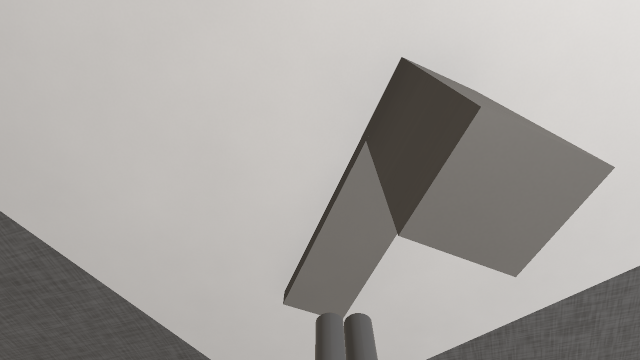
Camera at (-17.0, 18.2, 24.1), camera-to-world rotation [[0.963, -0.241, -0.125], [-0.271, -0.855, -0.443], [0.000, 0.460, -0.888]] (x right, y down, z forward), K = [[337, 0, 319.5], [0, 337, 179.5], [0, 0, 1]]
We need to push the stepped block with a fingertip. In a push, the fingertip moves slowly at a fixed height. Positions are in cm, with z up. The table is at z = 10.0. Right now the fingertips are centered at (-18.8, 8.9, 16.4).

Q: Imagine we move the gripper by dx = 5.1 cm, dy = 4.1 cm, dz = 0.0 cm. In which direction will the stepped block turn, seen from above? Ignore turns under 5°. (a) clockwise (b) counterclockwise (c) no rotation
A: c

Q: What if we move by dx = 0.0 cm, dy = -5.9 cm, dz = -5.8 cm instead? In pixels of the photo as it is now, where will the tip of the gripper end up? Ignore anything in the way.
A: (361, 308)

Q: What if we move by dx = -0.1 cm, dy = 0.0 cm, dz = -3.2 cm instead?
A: (336, 262)

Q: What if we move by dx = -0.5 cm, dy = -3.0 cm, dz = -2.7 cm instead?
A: (345, 322)

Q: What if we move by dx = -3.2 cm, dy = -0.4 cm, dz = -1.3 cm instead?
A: (262, 319)

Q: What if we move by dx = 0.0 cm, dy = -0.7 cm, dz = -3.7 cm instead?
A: (342, 266)

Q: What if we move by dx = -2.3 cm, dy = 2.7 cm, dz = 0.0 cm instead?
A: (248, 282)
